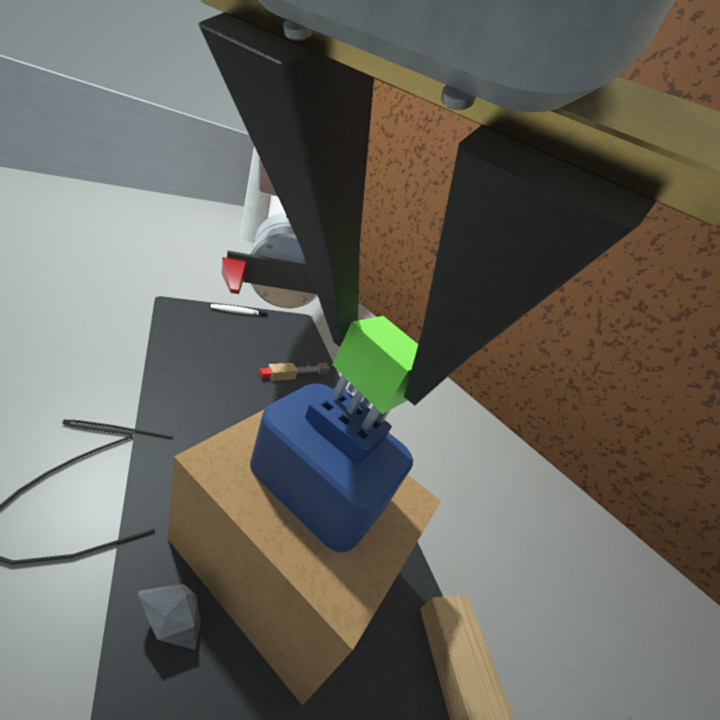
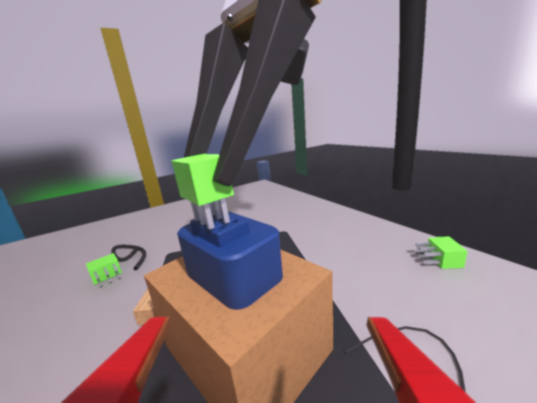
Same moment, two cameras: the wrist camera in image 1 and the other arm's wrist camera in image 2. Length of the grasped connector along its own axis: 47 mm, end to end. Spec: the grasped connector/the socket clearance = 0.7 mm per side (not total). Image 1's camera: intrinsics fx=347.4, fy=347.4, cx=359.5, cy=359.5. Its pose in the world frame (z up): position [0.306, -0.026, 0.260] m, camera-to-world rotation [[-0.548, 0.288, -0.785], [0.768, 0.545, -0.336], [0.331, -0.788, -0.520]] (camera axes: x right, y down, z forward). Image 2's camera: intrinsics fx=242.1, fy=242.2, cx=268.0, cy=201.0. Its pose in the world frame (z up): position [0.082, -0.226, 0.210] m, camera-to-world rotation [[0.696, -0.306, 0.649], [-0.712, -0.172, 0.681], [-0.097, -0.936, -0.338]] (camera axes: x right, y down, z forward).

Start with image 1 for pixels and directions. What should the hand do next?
Tilt the grasped connector's top 3 degrees to the left, pivoting on its bottom. Twist it 8 degrees anticlockwise, as seen from its top. Move the grasped connector 1.7 mm to the left and 5.3 mm nearer to the camera. Then slide it straight in.
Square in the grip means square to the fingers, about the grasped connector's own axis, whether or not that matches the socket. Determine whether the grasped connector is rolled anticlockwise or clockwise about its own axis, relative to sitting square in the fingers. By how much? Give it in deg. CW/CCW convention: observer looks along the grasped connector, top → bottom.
8 degrees clockwise
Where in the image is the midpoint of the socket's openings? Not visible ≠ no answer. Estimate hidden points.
(351, 414)
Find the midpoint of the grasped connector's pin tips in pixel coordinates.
(358, 407)
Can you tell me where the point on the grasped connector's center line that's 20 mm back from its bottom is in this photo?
(372, 381)
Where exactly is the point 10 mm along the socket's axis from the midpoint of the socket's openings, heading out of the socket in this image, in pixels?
(357, 400)
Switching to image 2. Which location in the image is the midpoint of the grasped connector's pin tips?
(211, 220)
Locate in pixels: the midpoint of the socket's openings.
(218, 220)
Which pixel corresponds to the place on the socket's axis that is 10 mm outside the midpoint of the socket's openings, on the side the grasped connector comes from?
(215, 207)
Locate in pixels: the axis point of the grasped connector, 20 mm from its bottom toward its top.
(205, 195)
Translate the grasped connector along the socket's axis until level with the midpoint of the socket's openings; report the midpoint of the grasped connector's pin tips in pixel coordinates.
(212, 222)
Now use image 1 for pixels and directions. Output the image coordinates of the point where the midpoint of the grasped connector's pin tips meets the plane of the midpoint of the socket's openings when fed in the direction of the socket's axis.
(357, 410)
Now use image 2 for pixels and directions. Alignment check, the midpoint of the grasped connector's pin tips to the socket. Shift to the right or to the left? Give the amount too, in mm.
4.7 mm right
